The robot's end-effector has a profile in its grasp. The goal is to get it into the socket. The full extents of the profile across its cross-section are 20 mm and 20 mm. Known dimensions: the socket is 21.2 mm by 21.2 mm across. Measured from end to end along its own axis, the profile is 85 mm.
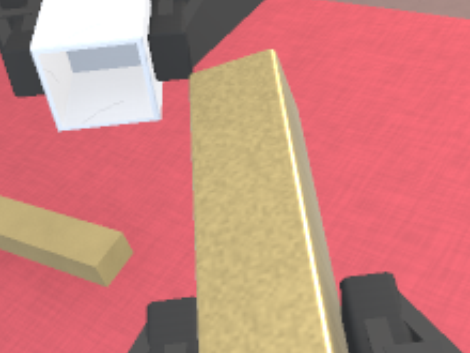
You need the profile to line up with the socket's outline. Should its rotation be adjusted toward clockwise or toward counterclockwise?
It should be adjusted toward clockwise.
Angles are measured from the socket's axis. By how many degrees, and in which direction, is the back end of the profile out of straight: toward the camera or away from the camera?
2°, toward the camera
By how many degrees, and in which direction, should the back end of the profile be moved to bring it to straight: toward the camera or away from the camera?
2°, away from the camera
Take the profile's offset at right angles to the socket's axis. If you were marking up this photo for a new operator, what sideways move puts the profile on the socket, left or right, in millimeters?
Left, 32 mm
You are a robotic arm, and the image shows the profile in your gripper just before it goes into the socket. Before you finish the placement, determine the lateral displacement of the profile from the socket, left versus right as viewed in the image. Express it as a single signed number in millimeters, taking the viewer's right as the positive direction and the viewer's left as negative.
+32 mm
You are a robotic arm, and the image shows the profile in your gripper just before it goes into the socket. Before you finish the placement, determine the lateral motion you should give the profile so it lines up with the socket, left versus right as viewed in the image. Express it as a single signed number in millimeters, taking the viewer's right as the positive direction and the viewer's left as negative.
-32 mm
